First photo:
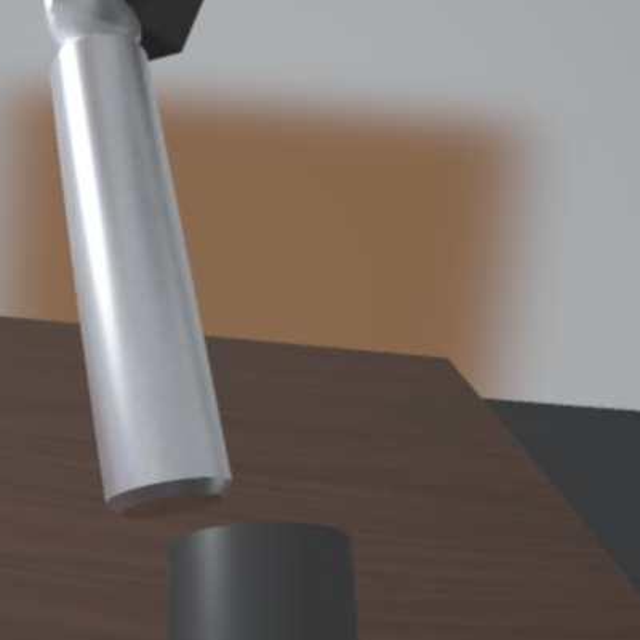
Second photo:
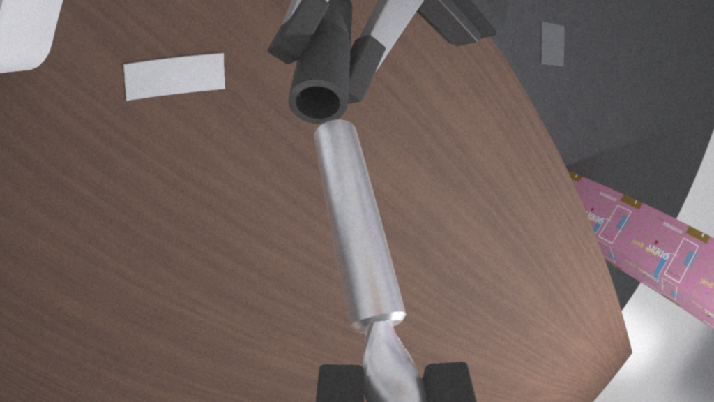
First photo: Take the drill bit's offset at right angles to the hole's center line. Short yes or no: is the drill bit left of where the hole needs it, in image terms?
Yes
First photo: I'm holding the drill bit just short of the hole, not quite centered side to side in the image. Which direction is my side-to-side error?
Leftward.
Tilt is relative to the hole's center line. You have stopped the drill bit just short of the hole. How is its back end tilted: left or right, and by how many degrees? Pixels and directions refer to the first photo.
Left, 9°
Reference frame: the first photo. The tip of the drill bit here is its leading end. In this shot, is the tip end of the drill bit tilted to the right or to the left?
It's tilted to the right.
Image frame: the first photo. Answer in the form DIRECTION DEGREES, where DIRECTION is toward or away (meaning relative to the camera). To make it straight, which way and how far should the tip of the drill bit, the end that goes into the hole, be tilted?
toward 8
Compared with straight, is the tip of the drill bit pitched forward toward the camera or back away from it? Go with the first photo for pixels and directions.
The tip is pitched back away from the camera.
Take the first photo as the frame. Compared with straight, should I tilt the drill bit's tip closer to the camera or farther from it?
Closer to the camera.
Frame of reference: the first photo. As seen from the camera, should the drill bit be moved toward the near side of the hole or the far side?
near
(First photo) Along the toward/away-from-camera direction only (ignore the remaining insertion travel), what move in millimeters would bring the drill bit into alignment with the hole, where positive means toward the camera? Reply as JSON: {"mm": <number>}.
{"mm": 1.5}
